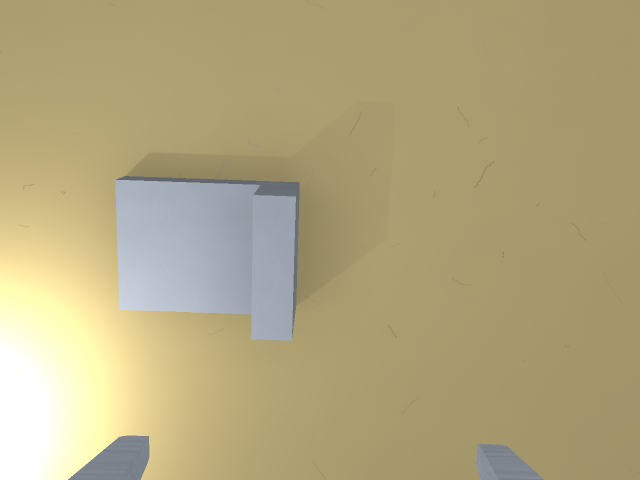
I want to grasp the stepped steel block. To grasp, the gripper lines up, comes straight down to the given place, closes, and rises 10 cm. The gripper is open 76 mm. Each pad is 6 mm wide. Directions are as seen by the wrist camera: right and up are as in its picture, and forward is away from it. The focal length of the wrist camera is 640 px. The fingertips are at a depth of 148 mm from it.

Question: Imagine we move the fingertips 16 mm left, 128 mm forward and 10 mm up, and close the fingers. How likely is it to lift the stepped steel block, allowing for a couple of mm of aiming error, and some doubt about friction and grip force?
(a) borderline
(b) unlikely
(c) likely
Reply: a
